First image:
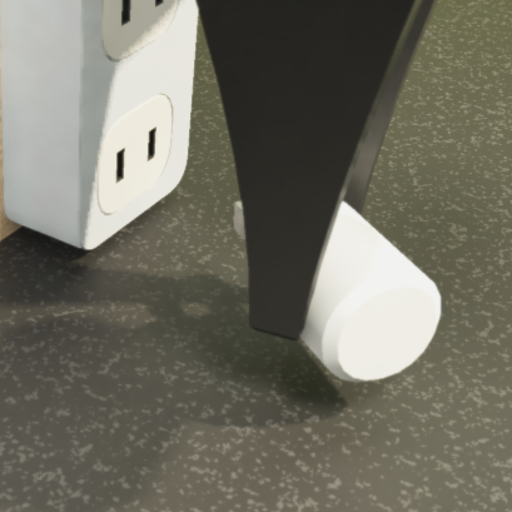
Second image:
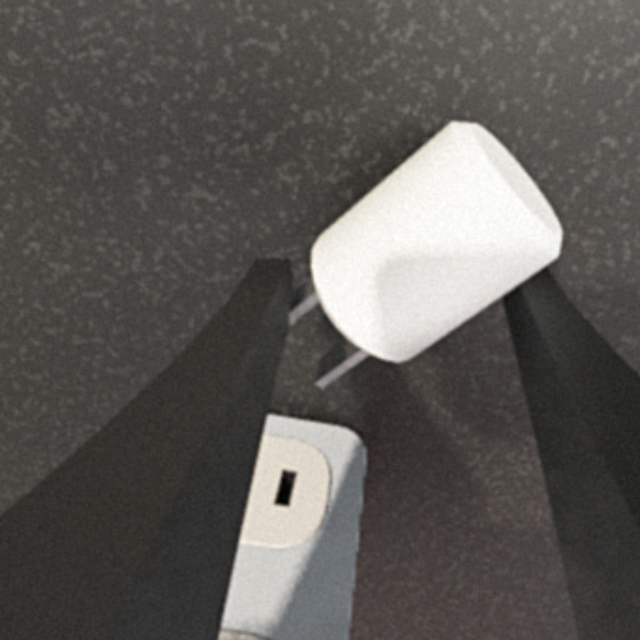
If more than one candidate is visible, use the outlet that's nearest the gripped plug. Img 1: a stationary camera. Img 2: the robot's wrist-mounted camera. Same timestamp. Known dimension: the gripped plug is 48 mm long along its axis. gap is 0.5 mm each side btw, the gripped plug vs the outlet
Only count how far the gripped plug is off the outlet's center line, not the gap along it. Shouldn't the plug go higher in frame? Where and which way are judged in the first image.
Yes
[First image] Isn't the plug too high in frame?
No
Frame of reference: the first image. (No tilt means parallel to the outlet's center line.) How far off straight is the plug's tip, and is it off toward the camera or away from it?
31°, away from the camera
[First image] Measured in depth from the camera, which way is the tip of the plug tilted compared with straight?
Away from the camera
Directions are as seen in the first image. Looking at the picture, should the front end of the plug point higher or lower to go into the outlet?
lower
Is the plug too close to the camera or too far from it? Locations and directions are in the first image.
Too close
